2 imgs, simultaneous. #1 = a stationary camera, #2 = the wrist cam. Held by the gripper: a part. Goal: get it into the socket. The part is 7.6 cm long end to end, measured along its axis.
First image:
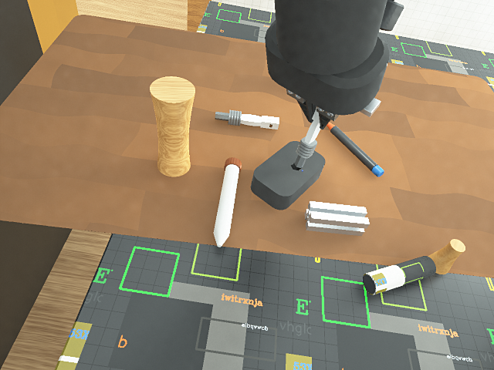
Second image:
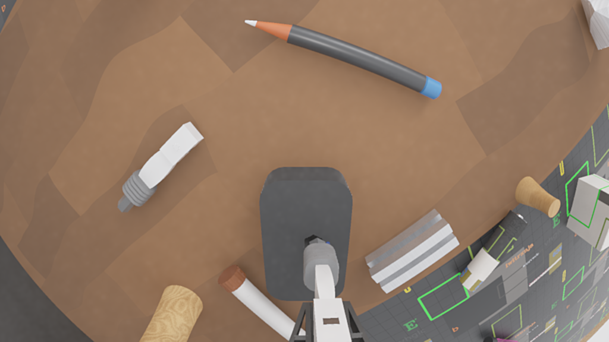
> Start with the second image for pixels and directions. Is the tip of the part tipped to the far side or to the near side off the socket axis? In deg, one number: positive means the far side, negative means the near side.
9
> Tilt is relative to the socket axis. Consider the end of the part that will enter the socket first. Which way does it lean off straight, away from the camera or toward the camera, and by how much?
Away from the camera, 9°
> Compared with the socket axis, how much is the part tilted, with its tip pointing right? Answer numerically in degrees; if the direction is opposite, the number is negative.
-1
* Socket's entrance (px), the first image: (296, 166)
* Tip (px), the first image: (298, 165)
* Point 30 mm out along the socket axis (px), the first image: (303, 145)
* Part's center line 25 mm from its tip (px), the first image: (307, 145)
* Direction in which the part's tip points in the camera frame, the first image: [-0.25, 0.73, 0.64]
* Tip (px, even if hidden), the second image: (317, 245)
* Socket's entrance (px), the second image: (313, 243)
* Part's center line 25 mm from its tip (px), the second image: (320, 269)
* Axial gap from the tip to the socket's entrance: 3 mm
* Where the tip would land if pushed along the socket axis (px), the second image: (316, 242)
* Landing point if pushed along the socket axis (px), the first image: (298, 167)
